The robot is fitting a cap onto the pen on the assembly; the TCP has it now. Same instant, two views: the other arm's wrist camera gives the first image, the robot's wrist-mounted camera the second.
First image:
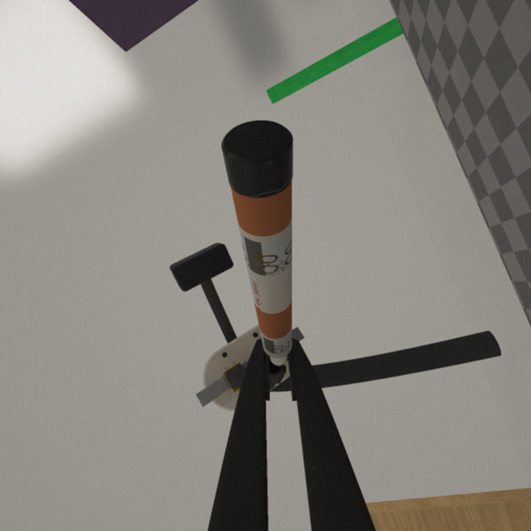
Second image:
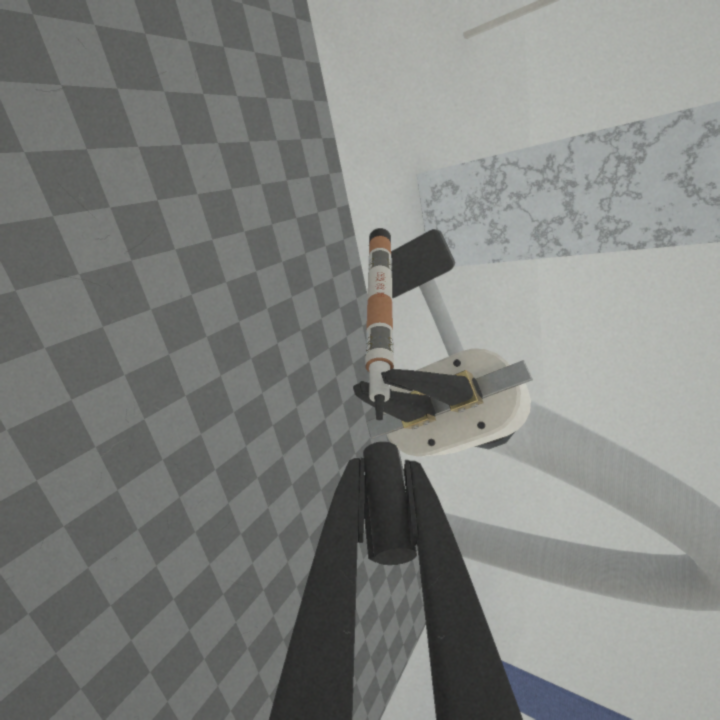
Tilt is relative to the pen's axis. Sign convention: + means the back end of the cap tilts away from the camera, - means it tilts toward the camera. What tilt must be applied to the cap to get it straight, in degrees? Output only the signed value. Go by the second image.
+5.9

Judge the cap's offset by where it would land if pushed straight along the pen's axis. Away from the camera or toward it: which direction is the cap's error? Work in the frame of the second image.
Toward the camera.

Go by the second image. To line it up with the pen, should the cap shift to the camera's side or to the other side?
the other side

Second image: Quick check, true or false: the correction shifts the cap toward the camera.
False

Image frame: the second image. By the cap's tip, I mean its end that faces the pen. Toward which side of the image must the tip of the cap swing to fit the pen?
Right

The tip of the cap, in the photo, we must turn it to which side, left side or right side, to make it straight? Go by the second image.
right

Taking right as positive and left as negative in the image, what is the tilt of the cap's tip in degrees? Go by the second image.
-7.1°
